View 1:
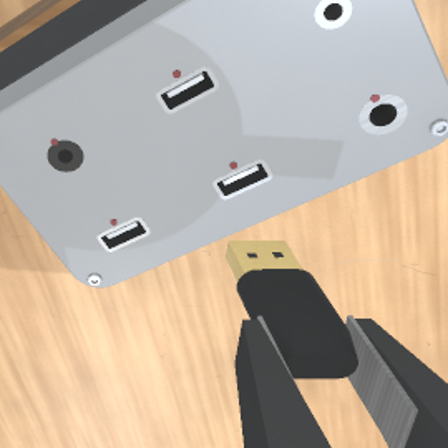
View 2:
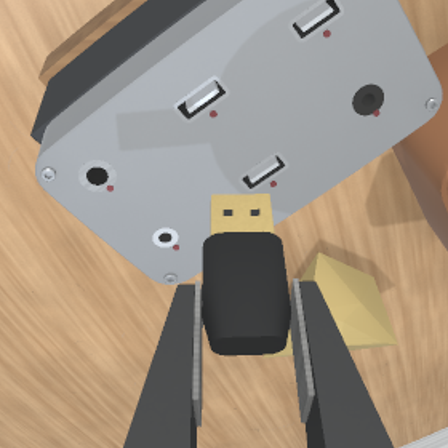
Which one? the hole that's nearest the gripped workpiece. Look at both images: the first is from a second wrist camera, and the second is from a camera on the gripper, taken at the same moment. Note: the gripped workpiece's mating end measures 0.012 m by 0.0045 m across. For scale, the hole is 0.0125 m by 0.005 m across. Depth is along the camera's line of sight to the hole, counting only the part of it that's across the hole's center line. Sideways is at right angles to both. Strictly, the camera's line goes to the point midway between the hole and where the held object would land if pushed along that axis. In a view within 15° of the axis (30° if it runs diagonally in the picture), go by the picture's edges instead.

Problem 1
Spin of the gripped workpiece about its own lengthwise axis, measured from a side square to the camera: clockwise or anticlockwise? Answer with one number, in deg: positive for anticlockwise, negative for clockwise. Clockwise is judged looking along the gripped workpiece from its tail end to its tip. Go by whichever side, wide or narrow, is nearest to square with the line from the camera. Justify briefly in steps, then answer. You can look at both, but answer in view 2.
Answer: Across its tip, its midline runs from (211, 202) to (269, 201)
Square to the camera, that would run from (211, 203) to (269, 199)
So it's rolled about 3° clockwise
Final answer: -3

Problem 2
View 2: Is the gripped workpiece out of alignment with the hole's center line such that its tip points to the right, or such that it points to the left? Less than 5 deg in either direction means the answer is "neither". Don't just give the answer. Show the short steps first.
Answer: Tip at (240, 201)
30 mm back along its center line: (247, 322)
If it were straight, that would be at (273, 311)
The difference has a component of 28.4 px to the left
At about 6.13 px/mm, that's 28.4 / 6.13 = 4.6 mm
Its tail end leans asin(4.6 / 30) = 9° that way, so its tip points to the right
Final answer: Right

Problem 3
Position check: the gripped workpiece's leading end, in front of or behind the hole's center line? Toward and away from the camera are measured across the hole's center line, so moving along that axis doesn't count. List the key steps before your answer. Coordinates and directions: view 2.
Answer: View 2: tip at (240, 201), hole at (201, 99)
View 1: tip at (254, 248), hole at (242, 179)
Let g be the gap along the axis, d the offset away from view 2's camera, and s the offset to the right in view 2
s ≈ 2.2 mm
In view 2 it looks 22.1 mm out along the axis: 0.45 g + 0.89 d - 0.02 s = 22.1
In view 1 it looks 14.8 mm out along the axis: 0.54 g - 0.83 d - 0.13 s = 14.8
Solving: g = 37.2 mm, d = 6.1 mm
Final answer: Behind

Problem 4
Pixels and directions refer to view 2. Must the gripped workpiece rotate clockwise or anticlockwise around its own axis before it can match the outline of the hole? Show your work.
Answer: Across its tip, its midline runs from (211, 202) to (269, 201)
Matched to the hole, that would run from (216, 214) to (264, 188)
So it's rolled about 35° clockwise
Final answer: Anticlockwise

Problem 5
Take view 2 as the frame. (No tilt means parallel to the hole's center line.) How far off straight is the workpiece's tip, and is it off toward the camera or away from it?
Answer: 3°, toward the camera

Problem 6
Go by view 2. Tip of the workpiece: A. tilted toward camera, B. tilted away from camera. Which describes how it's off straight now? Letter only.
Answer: A
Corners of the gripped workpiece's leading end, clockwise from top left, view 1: (227, 240), (284, 239), (281, 257), (225, 258)
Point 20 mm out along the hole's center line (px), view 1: (254, 224)
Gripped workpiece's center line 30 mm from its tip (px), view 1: (310, 346)
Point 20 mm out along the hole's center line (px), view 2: (211, 138)
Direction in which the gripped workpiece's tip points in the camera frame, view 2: [-0.02, -0.56, 0.83]
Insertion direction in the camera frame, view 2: [-0.16, -0.49, 0.86]
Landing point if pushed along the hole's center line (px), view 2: (215, 117)
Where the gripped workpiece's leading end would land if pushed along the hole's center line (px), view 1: (232, 161)
